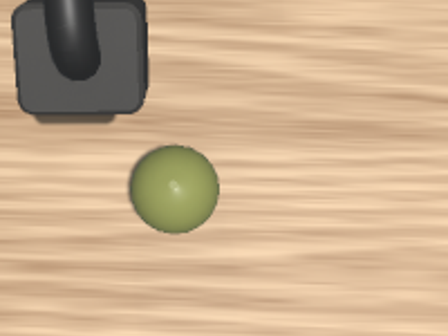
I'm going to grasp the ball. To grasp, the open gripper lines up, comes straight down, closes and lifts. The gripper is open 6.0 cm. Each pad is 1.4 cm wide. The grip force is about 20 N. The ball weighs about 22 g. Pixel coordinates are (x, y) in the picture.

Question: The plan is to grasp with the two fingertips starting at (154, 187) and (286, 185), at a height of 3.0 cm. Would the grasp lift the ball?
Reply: No
